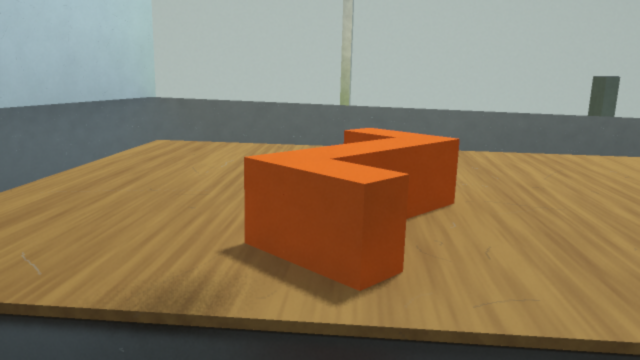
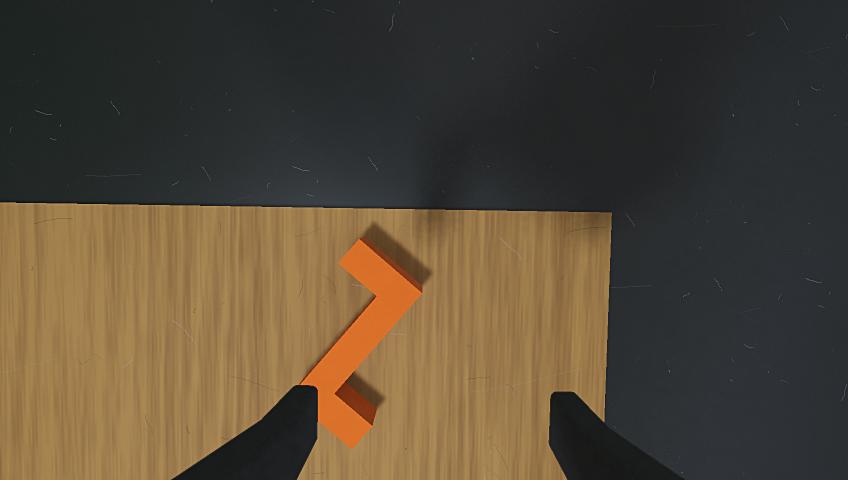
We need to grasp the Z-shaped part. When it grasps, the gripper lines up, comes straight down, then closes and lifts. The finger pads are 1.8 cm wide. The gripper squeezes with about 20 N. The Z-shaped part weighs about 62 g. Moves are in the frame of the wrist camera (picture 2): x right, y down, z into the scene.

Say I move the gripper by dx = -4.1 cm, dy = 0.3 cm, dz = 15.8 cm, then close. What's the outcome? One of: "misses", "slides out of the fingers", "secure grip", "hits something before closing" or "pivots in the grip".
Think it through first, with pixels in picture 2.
Open fingertips: [300, 333] and [417, 336]
Their height above the table: 0.3 cm
Way in: clear.
The fingers overlap it by 2.3 cm from their tips.
Width at the pads: 3.4 cm
Once gripped, the pads press on it head-on.
Weight: about 62 g
Center of mass: [358, 339], 0.1 cm horizontally from the middle of where it's gripped
The pads can hold that.
Answer: secure grip

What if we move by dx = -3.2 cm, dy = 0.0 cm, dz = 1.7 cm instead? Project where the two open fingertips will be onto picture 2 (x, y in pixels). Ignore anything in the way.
[231, 397] and [440, 403]

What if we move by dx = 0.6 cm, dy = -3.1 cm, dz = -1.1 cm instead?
[332, 316] and [581, 322]

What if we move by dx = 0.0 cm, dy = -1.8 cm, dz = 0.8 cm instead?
[322, 350] and [543, 355]

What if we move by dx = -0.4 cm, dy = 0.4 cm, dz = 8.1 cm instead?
[344, 365] and [499, 369]
